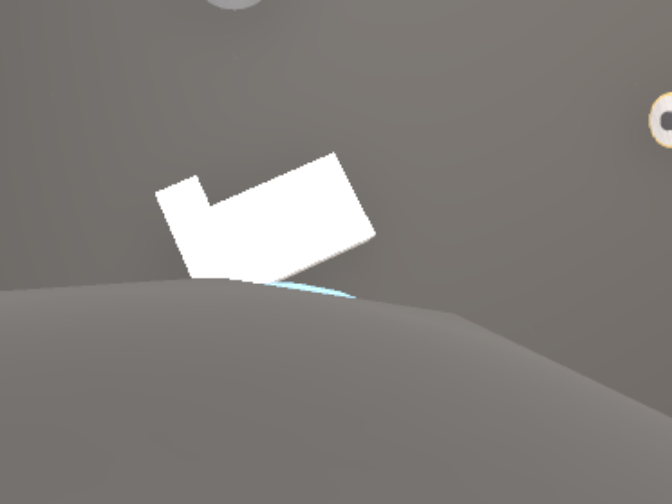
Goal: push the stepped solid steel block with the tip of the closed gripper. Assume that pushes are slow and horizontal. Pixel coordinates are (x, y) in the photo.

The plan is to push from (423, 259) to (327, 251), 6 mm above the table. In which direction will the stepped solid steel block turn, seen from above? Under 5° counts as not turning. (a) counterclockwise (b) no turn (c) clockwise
a
